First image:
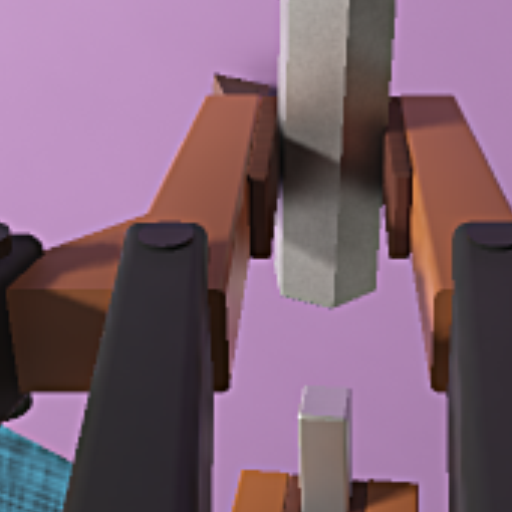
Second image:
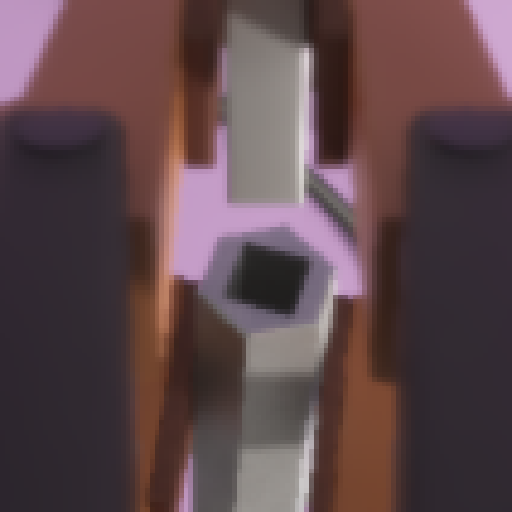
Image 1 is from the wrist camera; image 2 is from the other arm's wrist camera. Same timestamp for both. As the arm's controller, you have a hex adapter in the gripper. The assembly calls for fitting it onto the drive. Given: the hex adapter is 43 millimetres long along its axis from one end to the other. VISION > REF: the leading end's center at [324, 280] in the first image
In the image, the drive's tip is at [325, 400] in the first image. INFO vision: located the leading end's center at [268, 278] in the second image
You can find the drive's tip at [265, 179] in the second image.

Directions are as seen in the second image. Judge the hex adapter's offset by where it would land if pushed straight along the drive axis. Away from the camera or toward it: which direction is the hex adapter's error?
Away from the camera.

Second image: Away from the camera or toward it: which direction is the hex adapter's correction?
Toward the camera.

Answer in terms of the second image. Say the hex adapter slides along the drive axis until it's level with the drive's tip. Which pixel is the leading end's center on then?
[268, 152]

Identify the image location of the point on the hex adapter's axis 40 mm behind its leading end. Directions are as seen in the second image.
[250, 494]

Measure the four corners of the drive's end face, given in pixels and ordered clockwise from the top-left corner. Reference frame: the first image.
[307, 384], [348, 387], [344, 417], [301, 414]

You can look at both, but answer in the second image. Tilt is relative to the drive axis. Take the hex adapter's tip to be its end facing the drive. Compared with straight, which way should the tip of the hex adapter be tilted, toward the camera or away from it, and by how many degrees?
Away from the camera, 4°

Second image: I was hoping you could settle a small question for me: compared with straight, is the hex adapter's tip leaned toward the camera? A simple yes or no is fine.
Yes

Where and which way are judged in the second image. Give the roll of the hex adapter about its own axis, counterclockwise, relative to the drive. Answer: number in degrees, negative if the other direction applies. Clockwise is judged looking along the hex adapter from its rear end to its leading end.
16

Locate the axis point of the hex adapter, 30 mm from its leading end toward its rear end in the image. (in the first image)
[334, 50]

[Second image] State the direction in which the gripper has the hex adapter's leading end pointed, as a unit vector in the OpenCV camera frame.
[0.05, -0.71, -0.71]

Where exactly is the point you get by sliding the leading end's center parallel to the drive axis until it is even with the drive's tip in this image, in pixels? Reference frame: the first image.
[326, 384]

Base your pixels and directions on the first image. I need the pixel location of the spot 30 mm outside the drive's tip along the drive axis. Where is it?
[321, 201]

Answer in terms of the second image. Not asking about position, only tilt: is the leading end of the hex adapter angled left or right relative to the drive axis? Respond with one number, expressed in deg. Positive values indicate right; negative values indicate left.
3

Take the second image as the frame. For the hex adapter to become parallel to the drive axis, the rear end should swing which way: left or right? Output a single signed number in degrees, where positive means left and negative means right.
-3

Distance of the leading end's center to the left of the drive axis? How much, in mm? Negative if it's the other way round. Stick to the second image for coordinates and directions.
-0.2

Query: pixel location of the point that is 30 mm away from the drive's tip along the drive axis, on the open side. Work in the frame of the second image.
[265, 392]

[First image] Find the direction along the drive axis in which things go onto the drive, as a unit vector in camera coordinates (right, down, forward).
[0.01, 0.88, 0.48]

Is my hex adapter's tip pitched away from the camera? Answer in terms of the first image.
No.

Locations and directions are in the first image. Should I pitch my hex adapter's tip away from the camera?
Yes.
